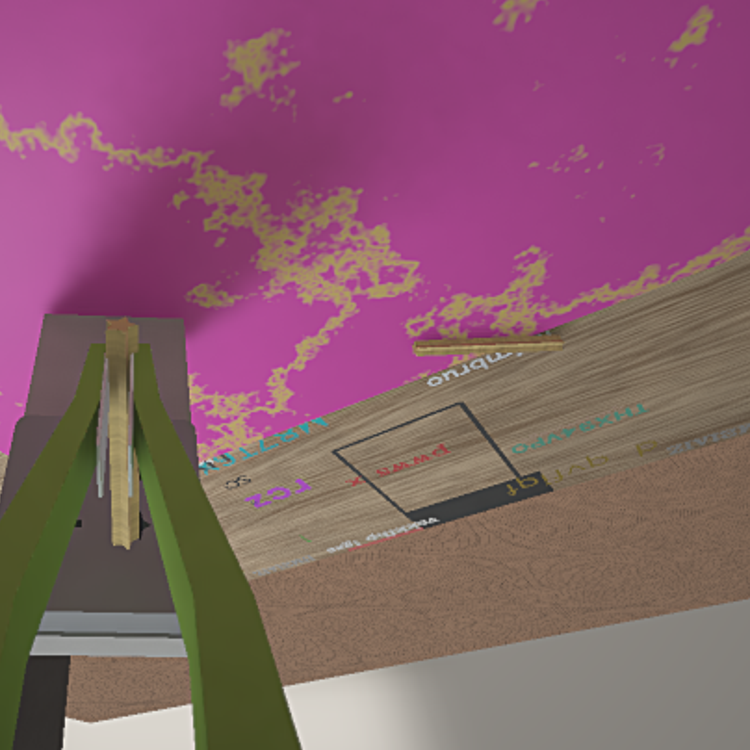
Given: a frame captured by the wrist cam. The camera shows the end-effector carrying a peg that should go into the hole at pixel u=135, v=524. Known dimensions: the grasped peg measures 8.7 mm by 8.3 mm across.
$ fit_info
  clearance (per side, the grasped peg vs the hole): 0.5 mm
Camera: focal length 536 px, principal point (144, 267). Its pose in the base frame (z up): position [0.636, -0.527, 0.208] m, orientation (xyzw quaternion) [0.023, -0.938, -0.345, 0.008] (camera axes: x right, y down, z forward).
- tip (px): (124, 538)
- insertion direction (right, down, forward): [-0.05, 0.76, 0.65]
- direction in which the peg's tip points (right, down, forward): [0.00, 0.90, 0.43]
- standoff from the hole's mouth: 1.46 cm
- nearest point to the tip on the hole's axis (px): (137, 505)
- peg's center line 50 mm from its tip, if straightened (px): (129, 455)
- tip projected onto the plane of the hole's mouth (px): (123, 557)
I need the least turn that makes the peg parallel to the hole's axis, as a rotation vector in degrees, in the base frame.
[-15, 0, -3]
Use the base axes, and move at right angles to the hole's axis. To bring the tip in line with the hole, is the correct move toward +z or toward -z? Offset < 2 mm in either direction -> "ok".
-z
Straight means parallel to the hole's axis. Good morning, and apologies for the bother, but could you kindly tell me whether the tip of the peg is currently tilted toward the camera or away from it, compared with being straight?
Toward
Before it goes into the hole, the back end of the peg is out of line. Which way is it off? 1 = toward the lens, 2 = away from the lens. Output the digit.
2
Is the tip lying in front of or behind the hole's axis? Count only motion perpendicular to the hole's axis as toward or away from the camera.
in front
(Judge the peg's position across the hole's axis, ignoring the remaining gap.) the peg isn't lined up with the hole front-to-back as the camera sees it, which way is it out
forward, toward the camera
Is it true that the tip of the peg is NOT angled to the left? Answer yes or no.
yes
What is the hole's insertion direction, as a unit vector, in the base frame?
[0.00, 1.00, 0.00]
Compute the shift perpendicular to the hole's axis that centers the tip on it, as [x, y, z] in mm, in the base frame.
[-4.0, 0.0, -11.0]
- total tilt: 15 deg
